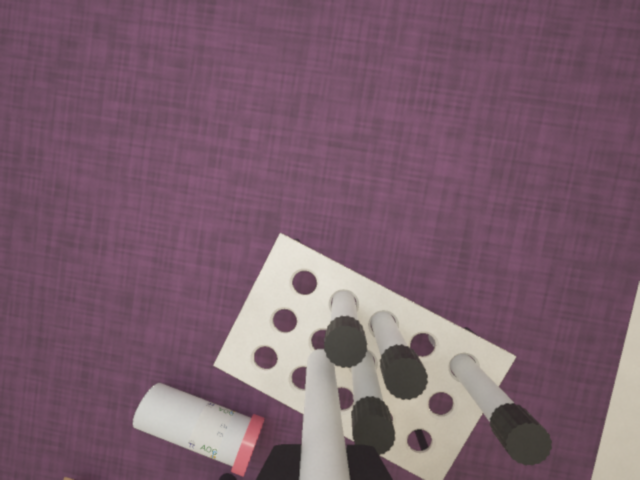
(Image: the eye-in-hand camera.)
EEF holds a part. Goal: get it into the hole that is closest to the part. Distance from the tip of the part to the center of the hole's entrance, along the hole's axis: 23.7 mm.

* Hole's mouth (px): (323, 342)
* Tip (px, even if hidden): (320, 361)
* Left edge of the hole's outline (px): (310, 340)
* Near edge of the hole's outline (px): (325, 330)
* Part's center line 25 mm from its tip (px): (321, 390)
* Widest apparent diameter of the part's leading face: 24 px
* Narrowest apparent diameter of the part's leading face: 23 px
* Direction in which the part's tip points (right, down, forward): [-0.01, -0.04, 1.00]
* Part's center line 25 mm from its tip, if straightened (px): (316, 391)
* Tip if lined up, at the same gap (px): (320, 362)
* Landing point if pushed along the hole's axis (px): (323, 341)
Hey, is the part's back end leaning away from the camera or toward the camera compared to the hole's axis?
Toward
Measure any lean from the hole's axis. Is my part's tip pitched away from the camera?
Yes.
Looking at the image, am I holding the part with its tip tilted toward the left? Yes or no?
Yes
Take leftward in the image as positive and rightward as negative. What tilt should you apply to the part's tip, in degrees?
-4°
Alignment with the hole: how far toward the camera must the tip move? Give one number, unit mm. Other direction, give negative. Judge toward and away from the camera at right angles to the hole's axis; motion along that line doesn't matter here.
-0.6
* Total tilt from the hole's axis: 5°
